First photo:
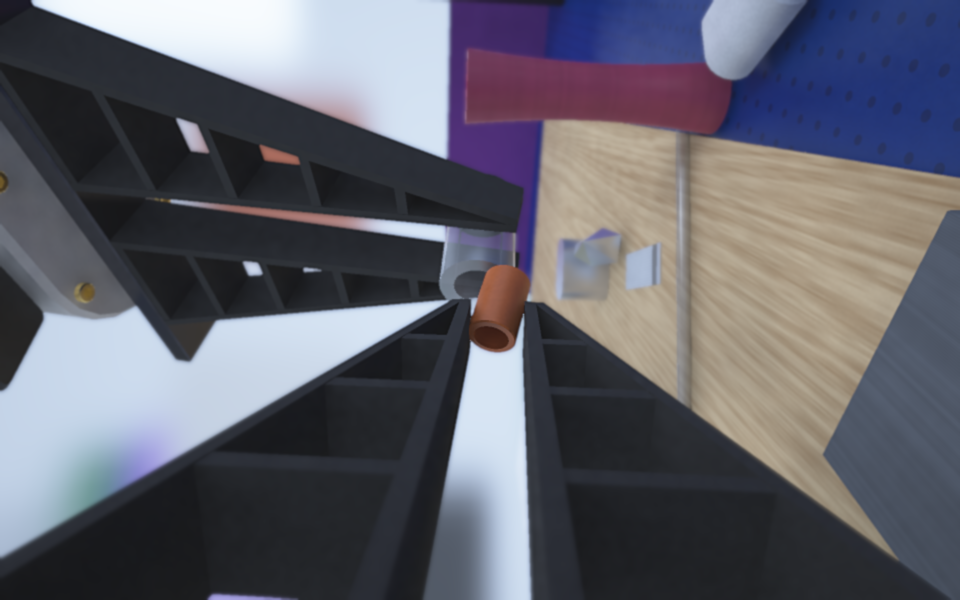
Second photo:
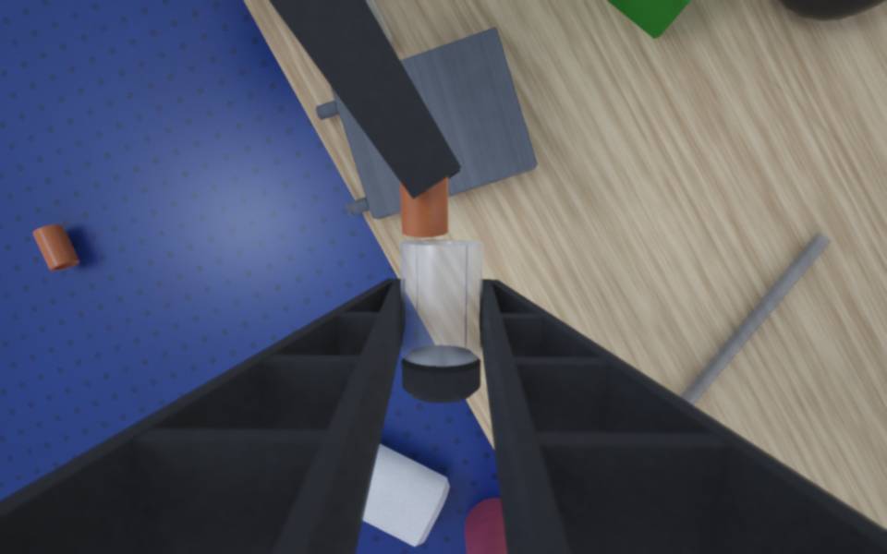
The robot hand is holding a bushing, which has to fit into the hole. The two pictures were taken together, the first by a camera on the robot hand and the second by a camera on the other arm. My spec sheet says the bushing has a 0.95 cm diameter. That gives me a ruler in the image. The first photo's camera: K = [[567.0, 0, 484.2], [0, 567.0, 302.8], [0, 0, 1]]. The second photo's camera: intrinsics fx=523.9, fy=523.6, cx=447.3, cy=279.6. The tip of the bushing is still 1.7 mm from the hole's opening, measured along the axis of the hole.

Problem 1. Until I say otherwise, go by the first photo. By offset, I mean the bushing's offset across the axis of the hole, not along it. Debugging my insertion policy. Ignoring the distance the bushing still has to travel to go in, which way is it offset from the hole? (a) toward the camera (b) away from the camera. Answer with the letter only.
a

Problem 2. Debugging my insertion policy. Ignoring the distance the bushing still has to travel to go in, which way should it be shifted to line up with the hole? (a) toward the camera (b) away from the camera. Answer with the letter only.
b

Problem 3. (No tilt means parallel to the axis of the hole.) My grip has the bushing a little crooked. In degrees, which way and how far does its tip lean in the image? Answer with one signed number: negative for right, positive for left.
-11°

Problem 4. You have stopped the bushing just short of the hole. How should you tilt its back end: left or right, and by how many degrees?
Right, 11°

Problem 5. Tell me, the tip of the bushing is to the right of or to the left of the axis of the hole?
Right

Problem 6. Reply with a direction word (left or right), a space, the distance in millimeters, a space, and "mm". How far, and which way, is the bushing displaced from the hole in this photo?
right 6.3 mm
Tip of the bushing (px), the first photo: x=507, y=282
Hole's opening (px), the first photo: x=476, y=286
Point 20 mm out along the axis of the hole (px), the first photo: x=470, y=365
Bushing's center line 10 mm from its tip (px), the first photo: x=496, y=319
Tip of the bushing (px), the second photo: x=425, y=231
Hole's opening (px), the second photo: x=441, y=242
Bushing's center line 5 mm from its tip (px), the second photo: x=424, y=207
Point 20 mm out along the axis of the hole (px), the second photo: x=442, y=134
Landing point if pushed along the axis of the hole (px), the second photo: x=425, y=240
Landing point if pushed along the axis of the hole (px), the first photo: x=508, y=275

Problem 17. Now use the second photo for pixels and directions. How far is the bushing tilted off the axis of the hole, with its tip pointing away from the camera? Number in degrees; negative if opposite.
11
